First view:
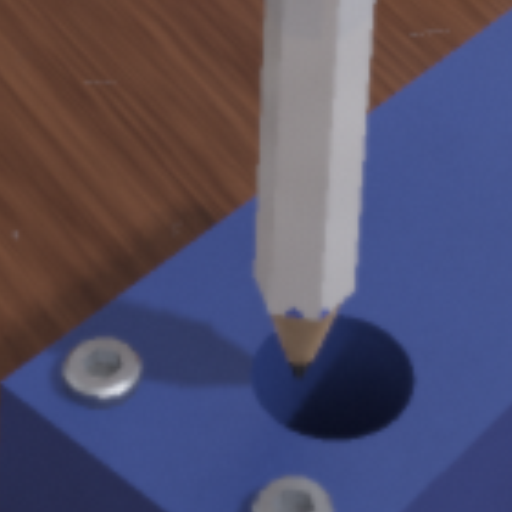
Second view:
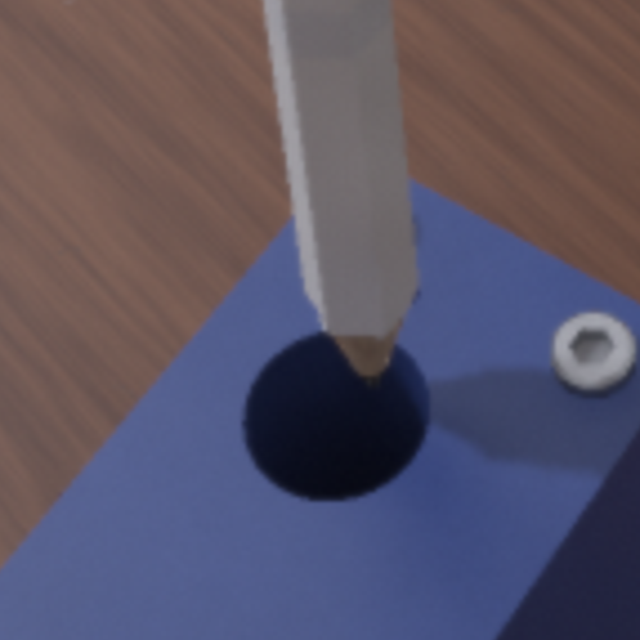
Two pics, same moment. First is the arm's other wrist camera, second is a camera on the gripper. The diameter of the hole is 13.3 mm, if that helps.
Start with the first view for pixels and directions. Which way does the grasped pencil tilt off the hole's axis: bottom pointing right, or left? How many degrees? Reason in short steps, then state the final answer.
Bottom at (299, 375)
30 mm back along its center line: (314, 93)
If it were straight, that would be at (337, 76)
The difference has a component of 20.1 px left
At about 13.6 px/mm, that's 20.1 / 13.6 = 1.5 mm
Its top leans asin(1.5 / 30) = 3° that way, so its bottom points right
Final answer: Right, 3°

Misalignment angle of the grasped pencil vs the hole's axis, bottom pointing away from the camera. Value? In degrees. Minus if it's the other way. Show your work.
Bottom at (299, 375)
30 mm back along its center line: (314, 93)
If it were straight, that would be at (337, 76)
The difference has a component of 17.6 px closer to the camera
At about 8.8 px/mm, that's 17.6 / 8.8 = 2.0 mm
Its top leans asin(2.0 / 30) = 4° that way, so its bottom points farther from the camera
Final answer: +4

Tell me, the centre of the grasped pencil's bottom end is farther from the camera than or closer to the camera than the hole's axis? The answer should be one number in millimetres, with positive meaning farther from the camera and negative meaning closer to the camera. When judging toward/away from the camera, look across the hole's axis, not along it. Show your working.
The first view: bottom at (299, 375), hole at (333, 375)
The second view: bottom at (373, 383), hole at (336, 413)
Let g be the gap along the axis, d the offset away from the first view's camera, and s the offset to the right in the first view
s ≈ -2.7 mm
In the first view it looks -0.3 mm out along the axis: 0.69 g + 0.72 d + 0.01 s = -0.3
In the second view it looks 1.2 mm out along the axis: 0.51 g - 0.83 d + 0.22 s = 1.2
Solving: g = 1.1 mm, d = -1.5 mm
Final answer: -1.5

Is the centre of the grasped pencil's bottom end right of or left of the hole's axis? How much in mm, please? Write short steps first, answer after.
Bottom at (299, 375), hole at (333, 375)
Gap along the axis ≈ 1.2 mm
Pushed straight in, it lands at (297, 385)
Its miss has a component of 33.8 px left
Scale that way ≈ 12.42 px/mm
Offset = 33.8 / 12.42 = 2.7 mm
Final answer: Left, 2.7 mm
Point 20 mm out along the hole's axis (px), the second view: (295, 252)
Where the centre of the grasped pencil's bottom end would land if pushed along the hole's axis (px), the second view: (375, 392)
